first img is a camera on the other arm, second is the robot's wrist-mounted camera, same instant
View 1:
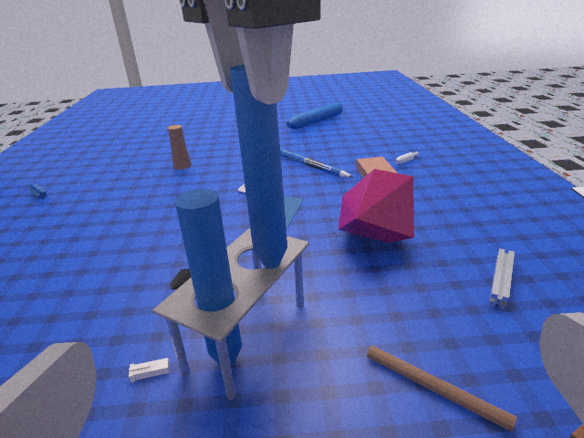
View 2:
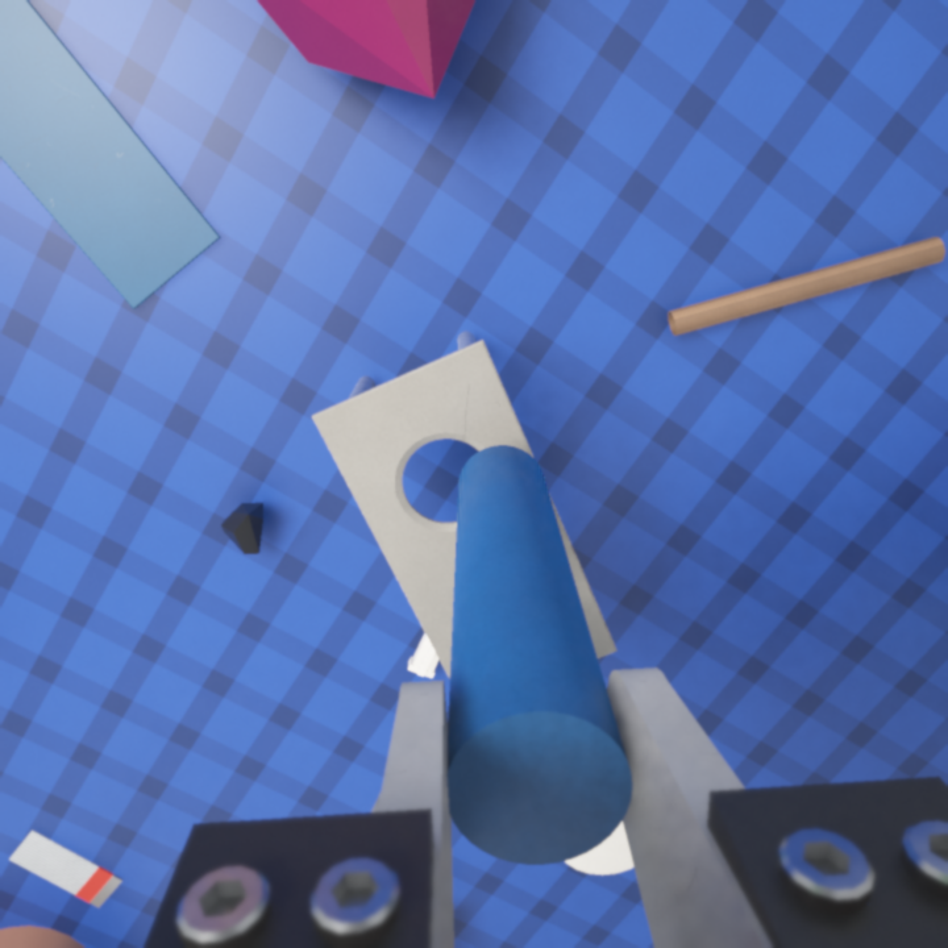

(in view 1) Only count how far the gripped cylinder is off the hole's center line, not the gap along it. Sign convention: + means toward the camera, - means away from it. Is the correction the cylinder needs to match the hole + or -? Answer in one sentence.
The correction is -.
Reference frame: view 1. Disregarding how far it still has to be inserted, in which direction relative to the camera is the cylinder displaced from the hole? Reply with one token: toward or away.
toward
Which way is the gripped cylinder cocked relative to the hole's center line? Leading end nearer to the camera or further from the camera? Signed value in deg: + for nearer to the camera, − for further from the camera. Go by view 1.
+1
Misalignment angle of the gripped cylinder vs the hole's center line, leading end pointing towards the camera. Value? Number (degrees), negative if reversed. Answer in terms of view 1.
+1
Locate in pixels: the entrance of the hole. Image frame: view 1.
x=255, y=256
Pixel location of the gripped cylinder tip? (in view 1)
x=271, y=264
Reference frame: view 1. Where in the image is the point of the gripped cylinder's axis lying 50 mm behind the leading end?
x=263, y=183
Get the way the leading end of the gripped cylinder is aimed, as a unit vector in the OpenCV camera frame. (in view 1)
[0.06, 0.87, 0.49]
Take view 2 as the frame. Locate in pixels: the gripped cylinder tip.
x=499, y=470
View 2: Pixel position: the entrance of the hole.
x=447, y=483
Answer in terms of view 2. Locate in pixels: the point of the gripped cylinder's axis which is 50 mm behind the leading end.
x=510, y=560
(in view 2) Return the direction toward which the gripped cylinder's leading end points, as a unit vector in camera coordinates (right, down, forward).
[-0.01, -0.31, 0.95]
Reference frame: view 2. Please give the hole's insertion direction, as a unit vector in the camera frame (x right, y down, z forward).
[-0.03, -0.32, 0.95]
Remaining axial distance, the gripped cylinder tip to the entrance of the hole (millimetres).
0 mm
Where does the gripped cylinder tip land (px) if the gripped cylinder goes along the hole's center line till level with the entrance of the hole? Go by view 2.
x=499, y=470
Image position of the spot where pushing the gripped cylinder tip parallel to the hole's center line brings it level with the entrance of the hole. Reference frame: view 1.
x=271, y=264
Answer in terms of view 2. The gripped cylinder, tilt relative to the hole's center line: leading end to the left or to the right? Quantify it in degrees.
right, 1°
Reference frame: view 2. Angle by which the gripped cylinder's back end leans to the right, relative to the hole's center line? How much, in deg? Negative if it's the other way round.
-1
